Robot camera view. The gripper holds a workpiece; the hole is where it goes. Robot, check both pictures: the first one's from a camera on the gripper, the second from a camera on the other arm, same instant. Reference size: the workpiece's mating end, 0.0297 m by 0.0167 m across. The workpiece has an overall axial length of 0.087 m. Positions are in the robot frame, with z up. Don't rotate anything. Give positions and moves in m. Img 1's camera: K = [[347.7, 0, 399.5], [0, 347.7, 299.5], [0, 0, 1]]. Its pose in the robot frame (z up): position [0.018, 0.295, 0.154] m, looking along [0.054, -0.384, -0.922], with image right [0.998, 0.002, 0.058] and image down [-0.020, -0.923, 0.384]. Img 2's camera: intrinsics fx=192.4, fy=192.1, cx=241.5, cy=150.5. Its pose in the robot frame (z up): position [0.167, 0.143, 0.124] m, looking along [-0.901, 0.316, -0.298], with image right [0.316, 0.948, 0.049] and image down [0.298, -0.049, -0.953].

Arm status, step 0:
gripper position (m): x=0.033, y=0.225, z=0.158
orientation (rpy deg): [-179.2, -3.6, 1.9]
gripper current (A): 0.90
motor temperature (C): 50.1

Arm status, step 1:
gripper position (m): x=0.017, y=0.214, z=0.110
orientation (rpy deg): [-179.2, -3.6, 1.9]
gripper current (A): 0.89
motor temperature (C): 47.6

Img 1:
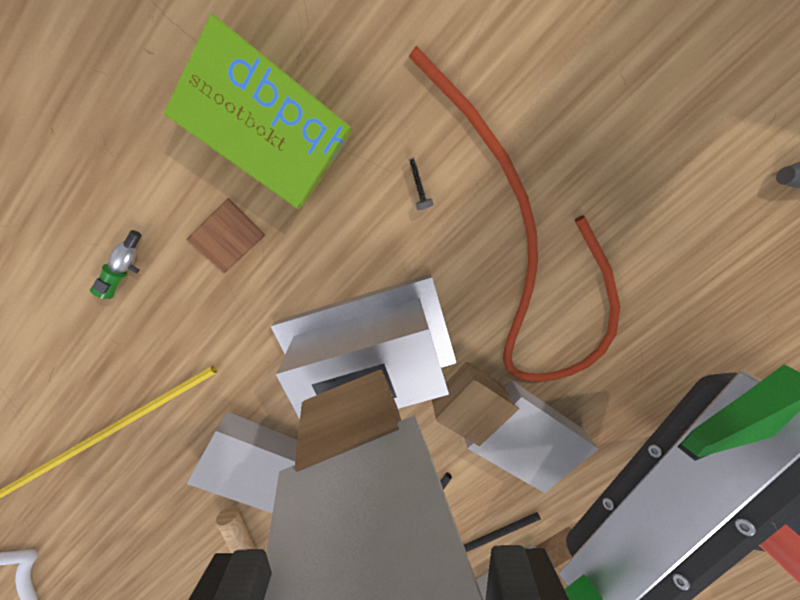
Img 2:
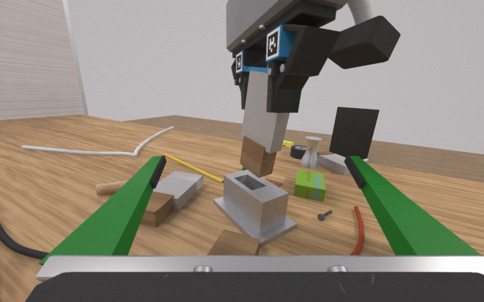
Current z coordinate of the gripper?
0.110
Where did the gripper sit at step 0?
x=0.033, y=0.225, z=0.158
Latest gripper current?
0.89 A
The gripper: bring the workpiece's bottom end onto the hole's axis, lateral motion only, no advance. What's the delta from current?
x=0.000, y=-0.005, z=0.000
